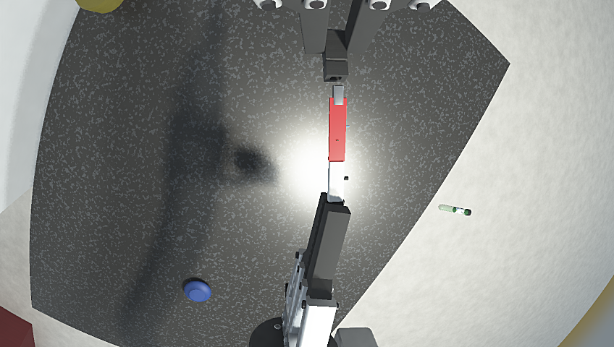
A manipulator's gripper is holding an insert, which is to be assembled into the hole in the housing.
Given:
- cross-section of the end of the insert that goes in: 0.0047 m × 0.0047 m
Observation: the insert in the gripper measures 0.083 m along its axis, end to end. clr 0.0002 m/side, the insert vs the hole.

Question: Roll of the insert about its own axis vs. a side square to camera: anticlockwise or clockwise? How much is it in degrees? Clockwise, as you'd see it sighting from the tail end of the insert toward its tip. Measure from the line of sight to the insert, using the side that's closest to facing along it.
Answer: Hard to tell from this view: somewhere between 39° clockwise and 6° anticlockwise. I'd look again from closer, or from another side.

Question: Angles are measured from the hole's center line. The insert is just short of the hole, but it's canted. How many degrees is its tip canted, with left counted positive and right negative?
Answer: -4°

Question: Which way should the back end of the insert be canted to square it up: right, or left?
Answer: It should be canted right.

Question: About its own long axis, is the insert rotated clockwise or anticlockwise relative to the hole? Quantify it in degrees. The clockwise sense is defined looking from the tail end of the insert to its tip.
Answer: Can't tell exactly from this view: probably between 16° clockwise and 29° anticlockwise. I'd look again from closer, or from another side.

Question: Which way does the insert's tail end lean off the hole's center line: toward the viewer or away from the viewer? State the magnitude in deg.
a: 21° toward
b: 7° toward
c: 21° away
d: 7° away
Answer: c

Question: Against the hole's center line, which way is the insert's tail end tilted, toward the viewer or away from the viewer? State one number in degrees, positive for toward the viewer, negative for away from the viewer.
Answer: -21

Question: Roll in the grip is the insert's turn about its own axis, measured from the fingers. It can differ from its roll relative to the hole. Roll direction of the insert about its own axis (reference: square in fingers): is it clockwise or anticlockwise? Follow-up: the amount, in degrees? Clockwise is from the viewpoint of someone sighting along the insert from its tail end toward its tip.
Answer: Can't tell exactly from this view: probably between 21° clockwise and 25° anticlockwise. I'd look again from closer, or from another side.
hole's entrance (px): (335, 78)
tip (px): (338, 85)
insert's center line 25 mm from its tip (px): (337, 138)
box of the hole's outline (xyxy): [329, 76, 342, 80]
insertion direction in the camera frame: [-0.04, -1.00, 0.01]
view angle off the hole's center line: 72°
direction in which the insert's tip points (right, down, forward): [0.00, -0.94, -0.35]
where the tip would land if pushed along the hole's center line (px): (337, 77)
